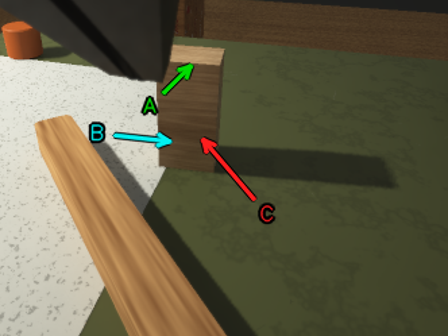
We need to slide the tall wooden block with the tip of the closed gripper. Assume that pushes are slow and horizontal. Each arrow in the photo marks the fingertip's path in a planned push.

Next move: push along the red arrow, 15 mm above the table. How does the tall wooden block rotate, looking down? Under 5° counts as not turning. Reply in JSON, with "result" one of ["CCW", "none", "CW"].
{"result": "CCW"}
